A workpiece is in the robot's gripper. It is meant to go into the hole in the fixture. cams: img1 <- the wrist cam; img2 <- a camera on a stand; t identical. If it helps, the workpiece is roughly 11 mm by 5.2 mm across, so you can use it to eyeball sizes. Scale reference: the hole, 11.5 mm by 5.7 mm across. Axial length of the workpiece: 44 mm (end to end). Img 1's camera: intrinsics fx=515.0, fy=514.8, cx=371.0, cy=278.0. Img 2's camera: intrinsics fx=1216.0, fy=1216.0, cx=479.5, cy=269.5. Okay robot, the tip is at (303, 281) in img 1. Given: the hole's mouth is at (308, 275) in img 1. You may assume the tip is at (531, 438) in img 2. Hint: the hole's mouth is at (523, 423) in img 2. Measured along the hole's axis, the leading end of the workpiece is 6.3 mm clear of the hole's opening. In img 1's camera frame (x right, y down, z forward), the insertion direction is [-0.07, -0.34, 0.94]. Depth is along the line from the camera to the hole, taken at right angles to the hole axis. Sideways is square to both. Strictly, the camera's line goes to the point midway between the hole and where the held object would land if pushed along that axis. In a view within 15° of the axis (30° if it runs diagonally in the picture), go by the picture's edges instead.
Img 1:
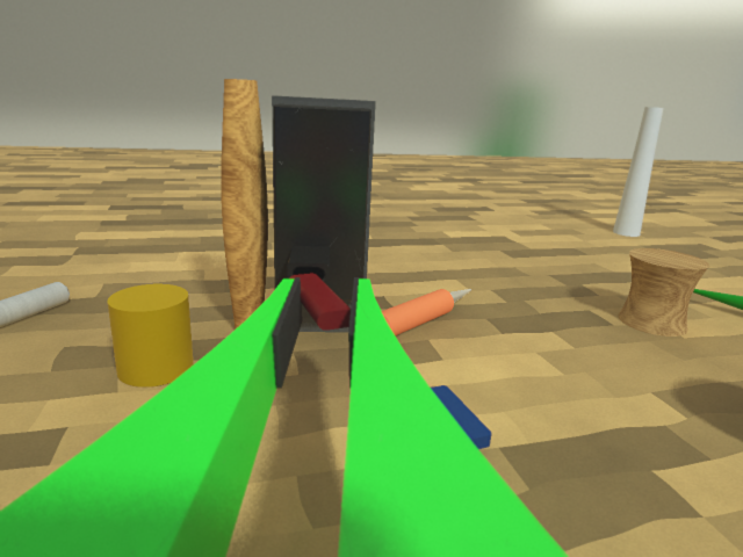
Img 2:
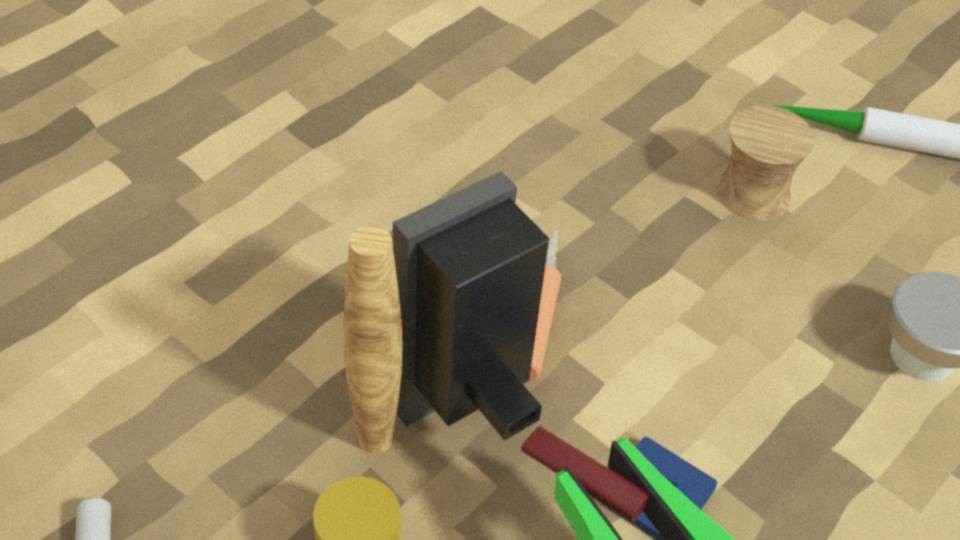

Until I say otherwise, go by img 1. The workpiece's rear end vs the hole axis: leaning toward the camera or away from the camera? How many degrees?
8.0 degrees toward
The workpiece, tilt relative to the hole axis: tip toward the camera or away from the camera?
Away
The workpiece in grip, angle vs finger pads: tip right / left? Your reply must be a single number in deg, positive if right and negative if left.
-19.3
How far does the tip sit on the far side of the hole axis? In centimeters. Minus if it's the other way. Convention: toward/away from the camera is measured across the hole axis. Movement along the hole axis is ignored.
0.0
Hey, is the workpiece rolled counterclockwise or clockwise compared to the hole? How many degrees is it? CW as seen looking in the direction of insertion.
2.9 degrees counterclockwise
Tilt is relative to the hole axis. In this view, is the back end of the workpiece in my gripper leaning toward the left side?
No
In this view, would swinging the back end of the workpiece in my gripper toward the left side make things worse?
No
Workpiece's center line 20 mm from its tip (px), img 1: (316, 296)
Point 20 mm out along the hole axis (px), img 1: (305, 295)
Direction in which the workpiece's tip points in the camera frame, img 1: [-0.33, -0.24, 0.91]
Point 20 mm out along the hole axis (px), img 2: (560, 466)
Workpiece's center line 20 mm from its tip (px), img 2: (580, 469)
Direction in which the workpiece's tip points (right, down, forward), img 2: [-0.78, -0.44, 0.45]
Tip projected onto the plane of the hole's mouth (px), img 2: (519, 425)
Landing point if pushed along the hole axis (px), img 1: (304, 275)
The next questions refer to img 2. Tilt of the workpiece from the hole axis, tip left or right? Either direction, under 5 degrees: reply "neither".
Left
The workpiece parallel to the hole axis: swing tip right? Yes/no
Yes
